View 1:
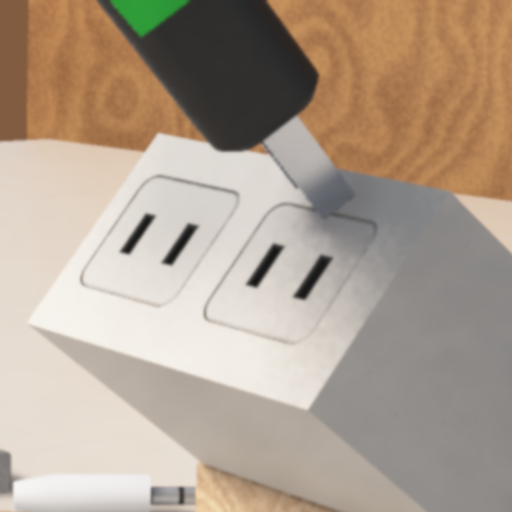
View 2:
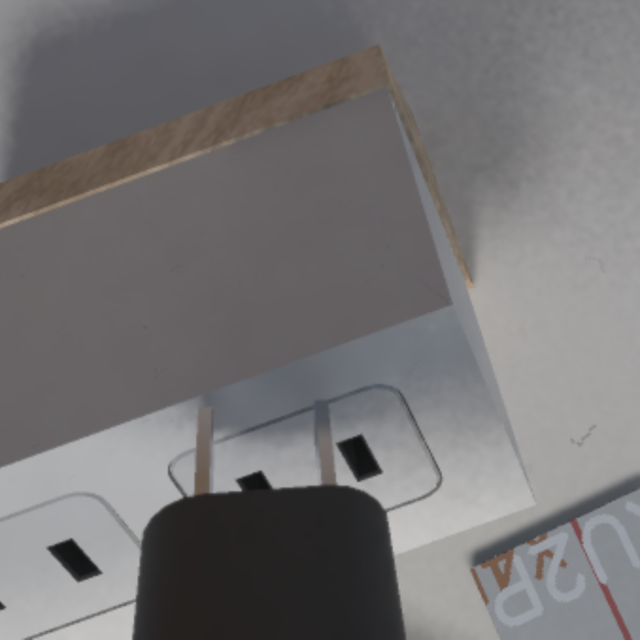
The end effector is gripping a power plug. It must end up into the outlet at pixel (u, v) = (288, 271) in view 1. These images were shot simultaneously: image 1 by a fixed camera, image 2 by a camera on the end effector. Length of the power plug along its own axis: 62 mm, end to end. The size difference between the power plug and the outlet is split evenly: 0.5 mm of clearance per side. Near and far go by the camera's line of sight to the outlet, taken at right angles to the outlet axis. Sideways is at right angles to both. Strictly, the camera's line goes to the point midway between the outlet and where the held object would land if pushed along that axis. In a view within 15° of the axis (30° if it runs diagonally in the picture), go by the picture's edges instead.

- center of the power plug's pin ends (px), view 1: (325,191)
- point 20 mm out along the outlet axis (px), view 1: (204,194)
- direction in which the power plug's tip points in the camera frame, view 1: [0.44, 0.65, 0.62]
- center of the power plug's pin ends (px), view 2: (264,423)
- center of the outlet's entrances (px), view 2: (310,476)
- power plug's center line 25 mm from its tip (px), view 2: (269,603)
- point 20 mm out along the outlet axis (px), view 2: (330,627)
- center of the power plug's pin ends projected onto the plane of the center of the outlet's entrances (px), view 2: (262,409)
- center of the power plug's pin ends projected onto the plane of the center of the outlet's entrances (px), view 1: (333,199)
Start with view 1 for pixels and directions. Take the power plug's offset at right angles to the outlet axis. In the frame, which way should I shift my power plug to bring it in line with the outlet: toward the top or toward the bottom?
bottom
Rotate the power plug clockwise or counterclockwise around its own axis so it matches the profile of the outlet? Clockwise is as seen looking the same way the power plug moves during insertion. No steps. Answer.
counterclockwise
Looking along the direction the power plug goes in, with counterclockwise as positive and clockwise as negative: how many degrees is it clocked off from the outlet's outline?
-20.8°
